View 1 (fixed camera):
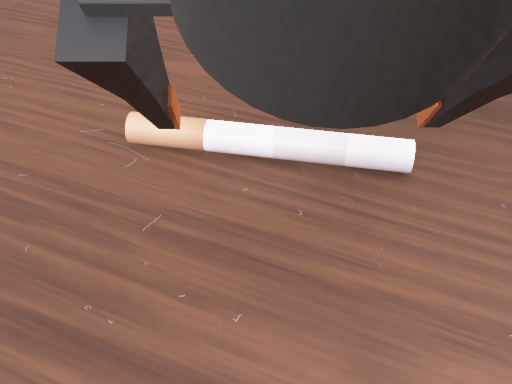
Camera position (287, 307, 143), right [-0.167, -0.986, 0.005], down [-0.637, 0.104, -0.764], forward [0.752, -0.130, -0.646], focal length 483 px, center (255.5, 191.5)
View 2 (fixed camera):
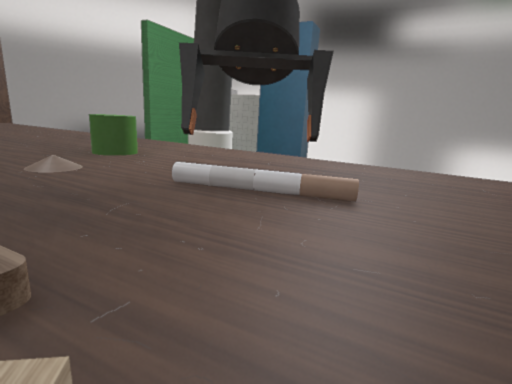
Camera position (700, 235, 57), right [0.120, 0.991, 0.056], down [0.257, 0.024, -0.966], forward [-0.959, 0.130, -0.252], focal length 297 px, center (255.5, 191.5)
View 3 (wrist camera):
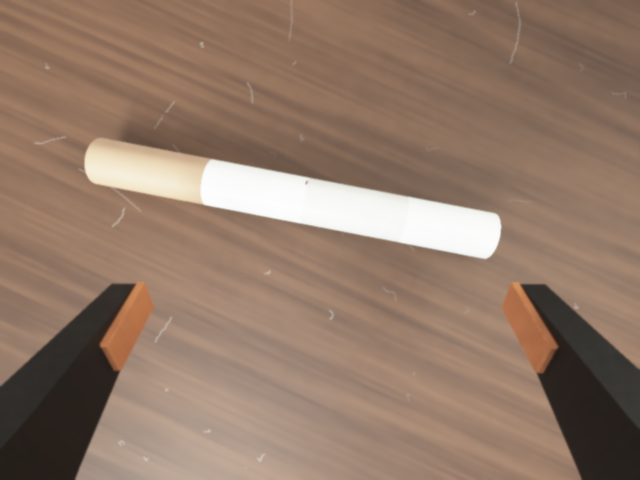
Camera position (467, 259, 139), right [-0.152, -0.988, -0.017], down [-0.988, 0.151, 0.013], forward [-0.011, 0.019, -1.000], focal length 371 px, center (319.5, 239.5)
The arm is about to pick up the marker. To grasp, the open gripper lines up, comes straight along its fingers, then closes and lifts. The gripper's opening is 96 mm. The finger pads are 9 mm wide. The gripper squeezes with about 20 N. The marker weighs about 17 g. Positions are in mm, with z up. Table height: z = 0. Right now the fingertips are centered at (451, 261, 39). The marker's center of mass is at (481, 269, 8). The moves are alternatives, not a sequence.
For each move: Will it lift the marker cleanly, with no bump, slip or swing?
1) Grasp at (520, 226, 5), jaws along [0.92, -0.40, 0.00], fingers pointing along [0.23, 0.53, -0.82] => No
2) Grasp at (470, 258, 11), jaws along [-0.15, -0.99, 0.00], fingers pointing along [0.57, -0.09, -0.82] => No
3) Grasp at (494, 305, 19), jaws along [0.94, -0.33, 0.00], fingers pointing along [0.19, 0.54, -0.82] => No
